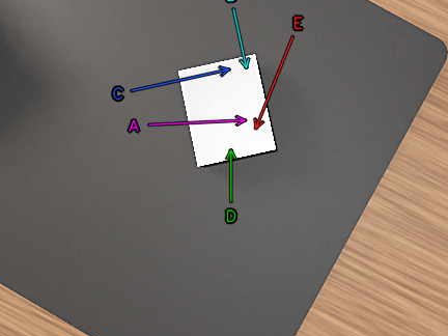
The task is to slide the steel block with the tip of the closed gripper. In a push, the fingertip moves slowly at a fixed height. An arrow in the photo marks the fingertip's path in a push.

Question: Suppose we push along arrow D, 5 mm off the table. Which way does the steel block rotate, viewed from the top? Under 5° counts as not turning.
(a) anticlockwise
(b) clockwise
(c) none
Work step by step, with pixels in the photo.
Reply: The push goes from (230, 201) to (231, 150).
In the photo, it goes mostly up.
The center of mass is at (229, 112).
The push's line passes through the center of mass.
Pushing up, through the center of mass, slides it with almost no turn.
Answer: c
